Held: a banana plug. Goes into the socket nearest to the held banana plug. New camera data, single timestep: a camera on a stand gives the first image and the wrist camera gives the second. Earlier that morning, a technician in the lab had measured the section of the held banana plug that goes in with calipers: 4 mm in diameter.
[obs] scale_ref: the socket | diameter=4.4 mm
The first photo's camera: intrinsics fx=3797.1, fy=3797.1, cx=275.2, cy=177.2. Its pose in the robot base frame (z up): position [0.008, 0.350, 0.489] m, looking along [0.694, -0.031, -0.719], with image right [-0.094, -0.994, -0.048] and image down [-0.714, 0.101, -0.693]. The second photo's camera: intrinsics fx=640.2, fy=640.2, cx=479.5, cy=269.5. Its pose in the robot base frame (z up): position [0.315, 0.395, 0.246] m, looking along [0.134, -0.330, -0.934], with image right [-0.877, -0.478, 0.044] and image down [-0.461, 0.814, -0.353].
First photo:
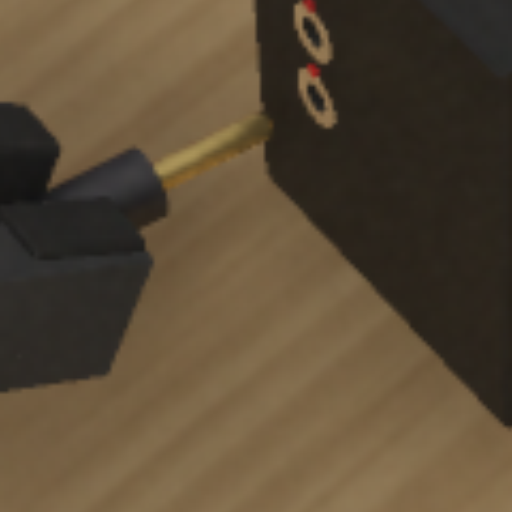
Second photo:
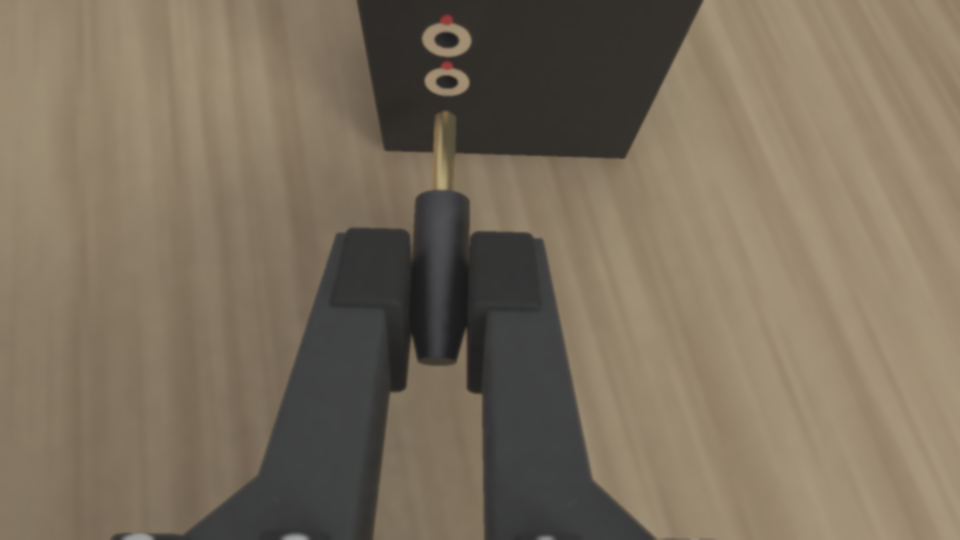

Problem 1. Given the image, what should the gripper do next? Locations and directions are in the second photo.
It's lined up and straight, so guide it straight in.
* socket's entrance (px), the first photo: (316,98)
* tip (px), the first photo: (267,122)
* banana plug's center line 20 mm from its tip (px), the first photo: (134,189)
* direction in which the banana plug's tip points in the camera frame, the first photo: [0.83, -0.42, 0.35]
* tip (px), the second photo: (445,115)
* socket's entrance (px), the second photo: (447,82)
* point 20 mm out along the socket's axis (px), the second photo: (443,174)
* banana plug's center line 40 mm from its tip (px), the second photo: (438,322)
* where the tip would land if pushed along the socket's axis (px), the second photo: (446,82)
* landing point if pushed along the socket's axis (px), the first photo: (315,98)
